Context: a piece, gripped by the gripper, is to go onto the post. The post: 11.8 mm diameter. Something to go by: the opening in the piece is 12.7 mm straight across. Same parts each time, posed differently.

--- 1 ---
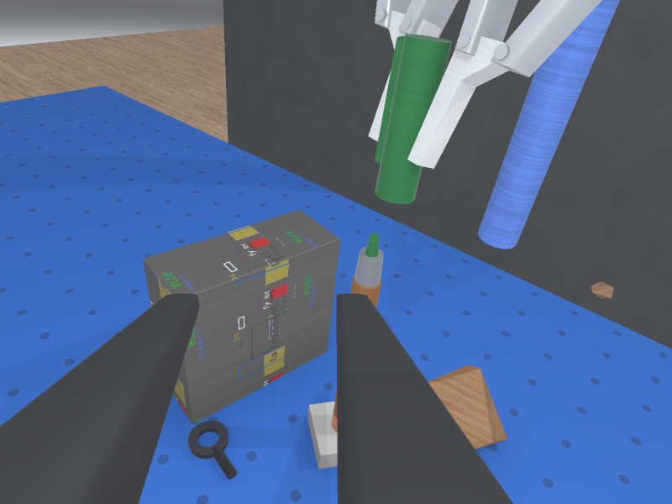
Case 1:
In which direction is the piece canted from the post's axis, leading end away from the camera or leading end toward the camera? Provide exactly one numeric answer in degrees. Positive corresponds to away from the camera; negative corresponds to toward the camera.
-4
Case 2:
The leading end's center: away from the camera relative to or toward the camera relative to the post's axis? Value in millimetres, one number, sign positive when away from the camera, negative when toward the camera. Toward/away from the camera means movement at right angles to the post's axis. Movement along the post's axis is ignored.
-2
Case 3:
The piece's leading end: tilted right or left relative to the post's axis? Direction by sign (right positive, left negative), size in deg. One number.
-1

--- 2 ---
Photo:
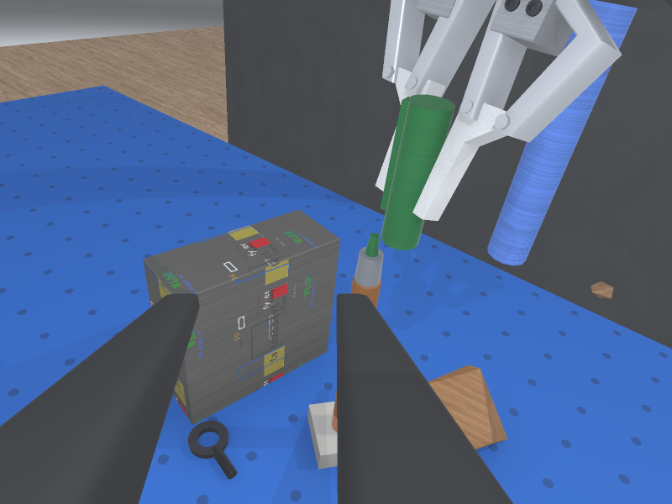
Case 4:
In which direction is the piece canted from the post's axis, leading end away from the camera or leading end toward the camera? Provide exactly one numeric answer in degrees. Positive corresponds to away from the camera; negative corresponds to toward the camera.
2
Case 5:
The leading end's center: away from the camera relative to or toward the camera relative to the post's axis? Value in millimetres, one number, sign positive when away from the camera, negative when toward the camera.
-3
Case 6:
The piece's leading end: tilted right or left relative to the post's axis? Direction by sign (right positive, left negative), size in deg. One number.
-2

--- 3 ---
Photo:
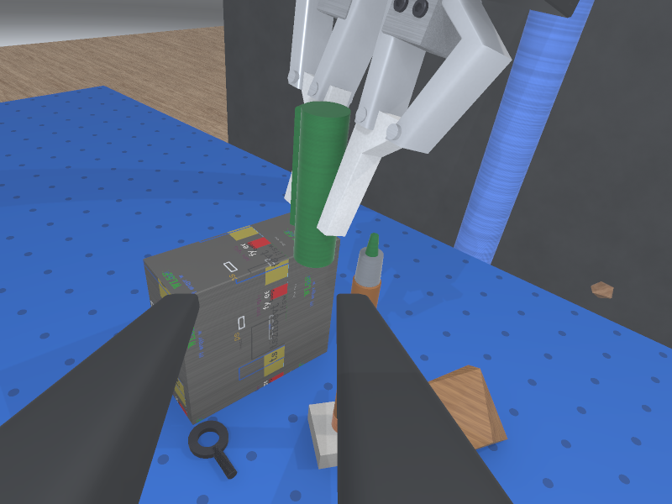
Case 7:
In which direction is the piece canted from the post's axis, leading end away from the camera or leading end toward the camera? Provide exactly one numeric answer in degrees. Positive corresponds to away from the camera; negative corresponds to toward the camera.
0
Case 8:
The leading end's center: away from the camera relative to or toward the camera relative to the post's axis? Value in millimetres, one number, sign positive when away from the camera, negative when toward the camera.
-22
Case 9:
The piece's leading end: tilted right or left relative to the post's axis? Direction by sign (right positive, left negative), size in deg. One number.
0

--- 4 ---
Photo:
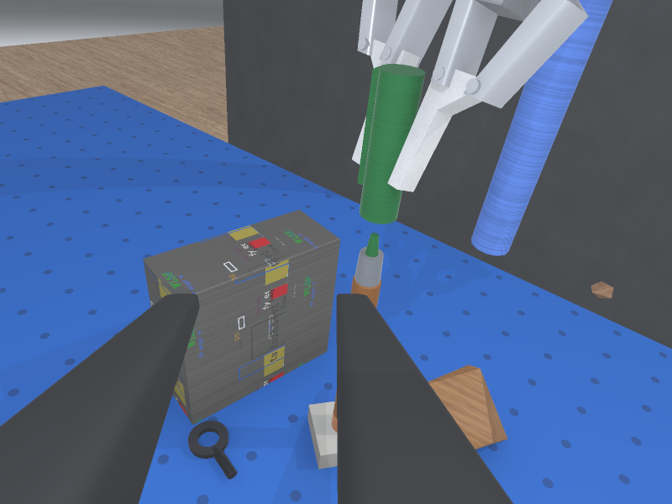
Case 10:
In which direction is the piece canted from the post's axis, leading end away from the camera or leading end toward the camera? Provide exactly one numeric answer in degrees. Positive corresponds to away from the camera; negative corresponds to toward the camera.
0
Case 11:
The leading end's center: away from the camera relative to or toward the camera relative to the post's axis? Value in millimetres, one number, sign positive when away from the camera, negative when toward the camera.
0
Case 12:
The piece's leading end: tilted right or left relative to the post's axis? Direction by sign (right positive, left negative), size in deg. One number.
0

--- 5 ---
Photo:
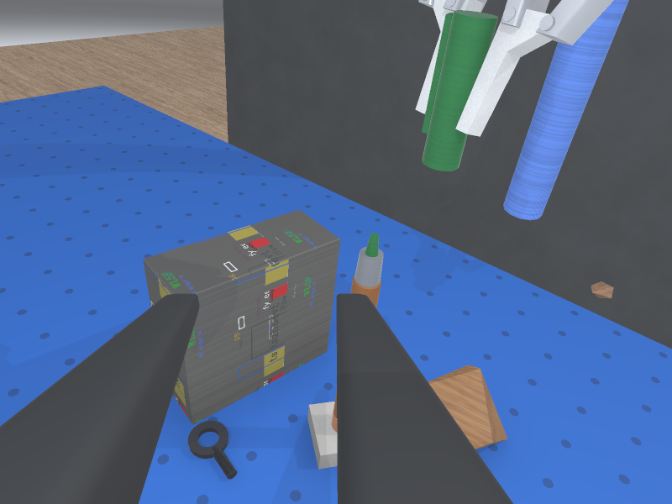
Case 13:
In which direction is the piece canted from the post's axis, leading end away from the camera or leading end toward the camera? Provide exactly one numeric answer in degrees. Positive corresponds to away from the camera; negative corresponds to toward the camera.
0
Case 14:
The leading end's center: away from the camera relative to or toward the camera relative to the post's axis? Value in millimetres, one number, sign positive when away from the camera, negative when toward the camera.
23
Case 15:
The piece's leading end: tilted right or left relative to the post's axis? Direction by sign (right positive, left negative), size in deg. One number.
0

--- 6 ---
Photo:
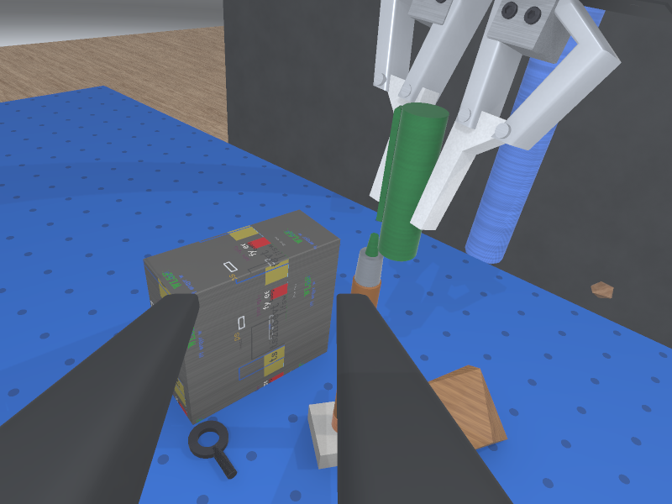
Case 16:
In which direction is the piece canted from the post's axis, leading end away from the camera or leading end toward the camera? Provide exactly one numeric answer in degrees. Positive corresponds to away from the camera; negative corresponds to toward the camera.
0
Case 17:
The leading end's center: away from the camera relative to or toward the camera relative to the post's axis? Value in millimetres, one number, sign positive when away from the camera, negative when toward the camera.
-10
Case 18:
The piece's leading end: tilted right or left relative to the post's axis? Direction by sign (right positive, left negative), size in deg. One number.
0

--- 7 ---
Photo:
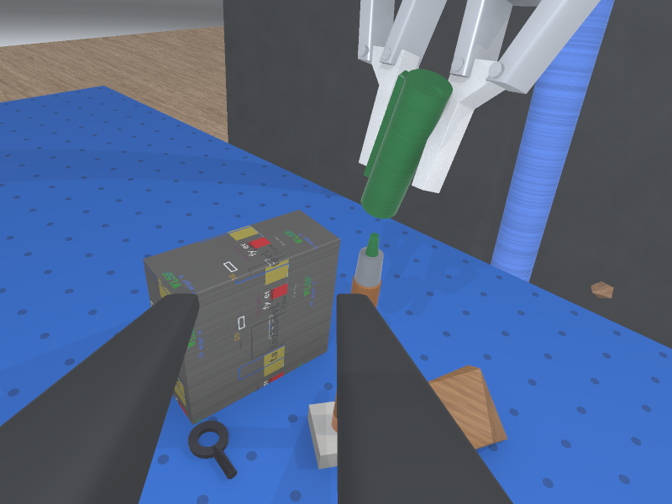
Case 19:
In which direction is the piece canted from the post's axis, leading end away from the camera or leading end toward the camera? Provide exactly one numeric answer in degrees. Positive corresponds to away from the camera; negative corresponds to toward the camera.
15
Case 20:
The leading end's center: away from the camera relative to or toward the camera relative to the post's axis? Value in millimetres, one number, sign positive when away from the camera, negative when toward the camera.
4
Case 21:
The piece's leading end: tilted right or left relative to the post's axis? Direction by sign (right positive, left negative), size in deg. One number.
-10

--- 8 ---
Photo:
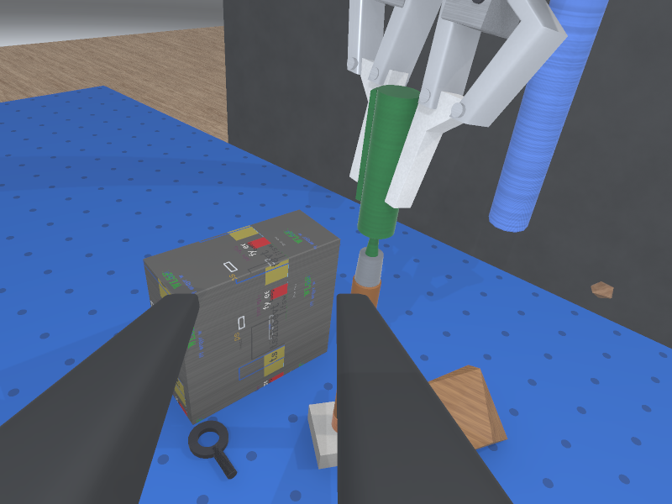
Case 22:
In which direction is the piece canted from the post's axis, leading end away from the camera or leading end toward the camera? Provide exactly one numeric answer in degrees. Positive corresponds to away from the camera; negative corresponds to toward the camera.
0
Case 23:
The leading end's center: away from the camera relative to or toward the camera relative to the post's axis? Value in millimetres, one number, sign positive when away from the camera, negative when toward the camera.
0
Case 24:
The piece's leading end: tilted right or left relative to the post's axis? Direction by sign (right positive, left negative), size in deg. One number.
0
